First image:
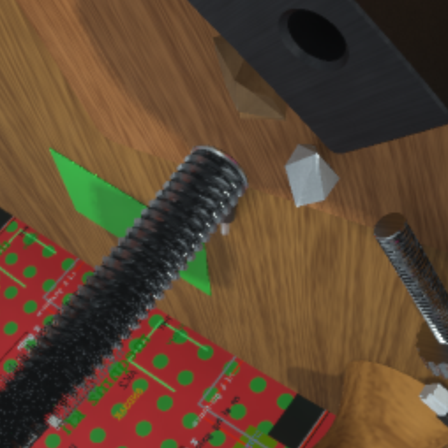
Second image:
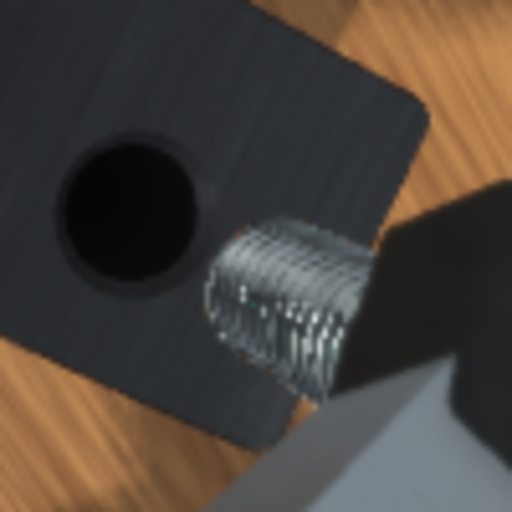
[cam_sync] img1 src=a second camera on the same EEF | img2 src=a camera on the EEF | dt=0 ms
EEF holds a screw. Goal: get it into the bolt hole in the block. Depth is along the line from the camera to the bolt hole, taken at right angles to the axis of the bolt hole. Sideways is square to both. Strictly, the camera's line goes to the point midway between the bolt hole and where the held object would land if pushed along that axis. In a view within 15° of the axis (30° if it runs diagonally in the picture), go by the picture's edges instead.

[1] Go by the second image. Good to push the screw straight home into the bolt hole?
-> Yes. It's lined up and straight, so push it straight in.
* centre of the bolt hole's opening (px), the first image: [312, 40]
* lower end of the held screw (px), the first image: [221, 166]
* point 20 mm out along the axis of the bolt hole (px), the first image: [260, 113]
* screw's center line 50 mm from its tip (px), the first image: [28, 398]
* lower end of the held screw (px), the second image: [274, 290]
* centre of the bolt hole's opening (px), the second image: [137, 215]
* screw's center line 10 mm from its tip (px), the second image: [327, 319]
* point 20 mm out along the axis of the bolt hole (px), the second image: [216, 260]
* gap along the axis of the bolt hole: 33 mm
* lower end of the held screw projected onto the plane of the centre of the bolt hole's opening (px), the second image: [134, 213]
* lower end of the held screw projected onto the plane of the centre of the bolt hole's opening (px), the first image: [313, 42]
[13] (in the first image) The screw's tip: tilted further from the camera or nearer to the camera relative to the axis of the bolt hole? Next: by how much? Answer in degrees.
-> 0°
